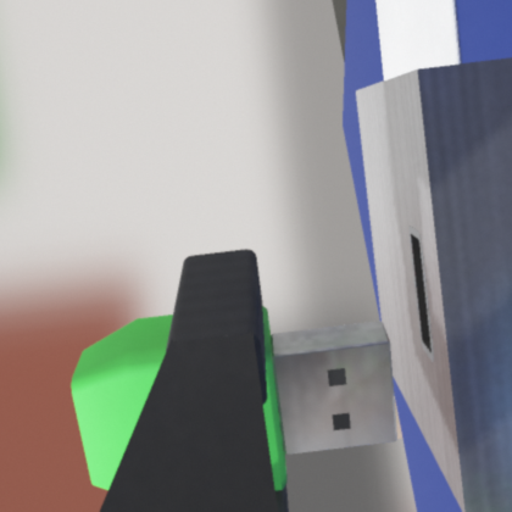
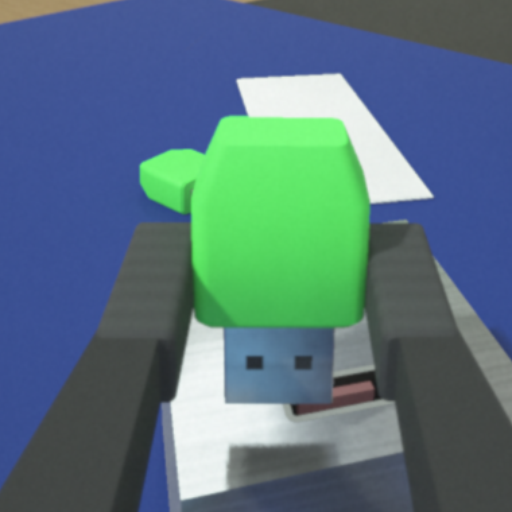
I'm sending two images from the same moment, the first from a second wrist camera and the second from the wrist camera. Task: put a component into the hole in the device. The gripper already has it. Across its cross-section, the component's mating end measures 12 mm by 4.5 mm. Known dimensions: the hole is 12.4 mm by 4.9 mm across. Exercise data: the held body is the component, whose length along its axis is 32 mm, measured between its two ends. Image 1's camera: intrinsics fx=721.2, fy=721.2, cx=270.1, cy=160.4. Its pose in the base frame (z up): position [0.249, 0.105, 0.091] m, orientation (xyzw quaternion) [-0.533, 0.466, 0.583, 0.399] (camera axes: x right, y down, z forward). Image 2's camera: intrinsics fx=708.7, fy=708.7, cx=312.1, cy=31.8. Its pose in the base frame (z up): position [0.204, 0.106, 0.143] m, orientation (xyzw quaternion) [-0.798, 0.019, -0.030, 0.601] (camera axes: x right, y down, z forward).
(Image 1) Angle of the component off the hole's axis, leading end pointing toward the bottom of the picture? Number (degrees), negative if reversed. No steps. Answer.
0
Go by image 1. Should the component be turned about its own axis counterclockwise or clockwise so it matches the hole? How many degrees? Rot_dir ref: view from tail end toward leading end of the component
13° counterclockwise
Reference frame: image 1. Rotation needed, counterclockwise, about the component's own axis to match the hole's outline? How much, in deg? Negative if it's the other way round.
13
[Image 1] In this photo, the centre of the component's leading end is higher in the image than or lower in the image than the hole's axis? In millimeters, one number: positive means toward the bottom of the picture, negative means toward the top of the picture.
8.7
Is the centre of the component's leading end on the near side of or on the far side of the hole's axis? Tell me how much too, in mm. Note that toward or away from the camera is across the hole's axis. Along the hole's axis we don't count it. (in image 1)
0.4 mm to the near side
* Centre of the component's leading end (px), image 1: [390, 380]
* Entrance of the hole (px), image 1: [421, 292]
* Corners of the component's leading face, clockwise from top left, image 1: [382, 319], [390, 341], [398, 442], [389, 416]
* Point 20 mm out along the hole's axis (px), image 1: [239, 313]
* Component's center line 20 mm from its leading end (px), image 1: [201, 403]
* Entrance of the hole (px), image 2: [337, 392]
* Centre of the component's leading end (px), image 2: [278, 390]
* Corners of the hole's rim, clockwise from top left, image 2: [284, 386], [378, 369], [392, 397], [293, 417]
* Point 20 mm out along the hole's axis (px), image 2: [344, 248]
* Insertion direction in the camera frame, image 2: [-0.02, 0.96, 0.28]
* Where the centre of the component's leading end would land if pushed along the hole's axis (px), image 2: [278, 424]
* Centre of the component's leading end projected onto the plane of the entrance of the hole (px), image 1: [435, 375]
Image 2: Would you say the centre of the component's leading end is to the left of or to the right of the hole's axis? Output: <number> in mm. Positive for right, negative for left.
-7.0
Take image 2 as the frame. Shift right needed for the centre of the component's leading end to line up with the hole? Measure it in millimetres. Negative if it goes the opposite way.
7.0
